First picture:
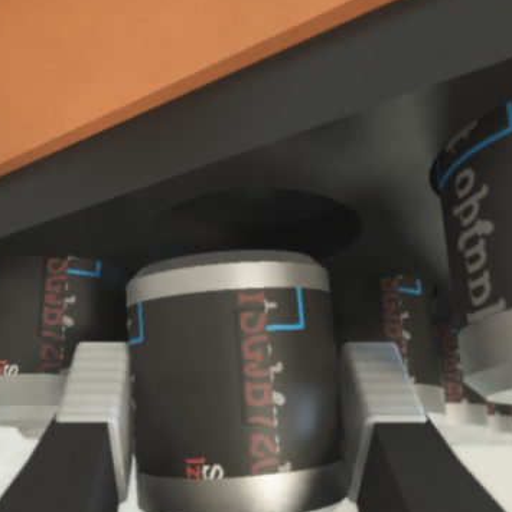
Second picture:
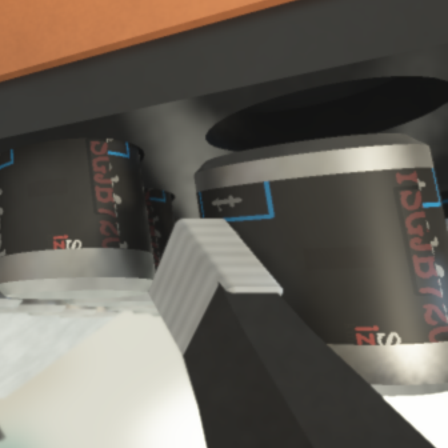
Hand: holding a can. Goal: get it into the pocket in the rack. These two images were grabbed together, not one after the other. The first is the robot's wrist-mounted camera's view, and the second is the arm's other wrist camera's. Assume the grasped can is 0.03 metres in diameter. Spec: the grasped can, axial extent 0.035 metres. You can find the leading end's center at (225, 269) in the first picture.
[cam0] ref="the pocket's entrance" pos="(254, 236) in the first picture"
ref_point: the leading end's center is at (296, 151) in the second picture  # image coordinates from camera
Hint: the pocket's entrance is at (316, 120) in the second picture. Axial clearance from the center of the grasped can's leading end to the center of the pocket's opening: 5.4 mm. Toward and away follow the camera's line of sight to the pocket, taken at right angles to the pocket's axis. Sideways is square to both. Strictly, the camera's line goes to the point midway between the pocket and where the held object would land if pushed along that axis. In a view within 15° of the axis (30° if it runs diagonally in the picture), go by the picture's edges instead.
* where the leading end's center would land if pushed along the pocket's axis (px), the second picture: (289, 120)
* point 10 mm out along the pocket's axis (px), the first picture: (256, 298)
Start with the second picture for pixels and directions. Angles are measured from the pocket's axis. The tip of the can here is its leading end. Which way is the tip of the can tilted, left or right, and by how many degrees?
Right, 3 degrees
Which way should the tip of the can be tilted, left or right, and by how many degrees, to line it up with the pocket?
Left, 3 degrees
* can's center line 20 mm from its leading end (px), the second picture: (318, 275)
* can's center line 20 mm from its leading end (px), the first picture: (235, 403)
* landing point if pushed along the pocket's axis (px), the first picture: (225, 236)
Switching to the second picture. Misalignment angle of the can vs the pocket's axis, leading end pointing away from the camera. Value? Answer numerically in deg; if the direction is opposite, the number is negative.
-9
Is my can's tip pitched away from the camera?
No.
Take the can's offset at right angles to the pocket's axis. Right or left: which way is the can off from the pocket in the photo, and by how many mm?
Left, 3.5 mm
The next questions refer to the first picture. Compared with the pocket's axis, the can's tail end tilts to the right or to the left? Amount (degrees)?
4° right
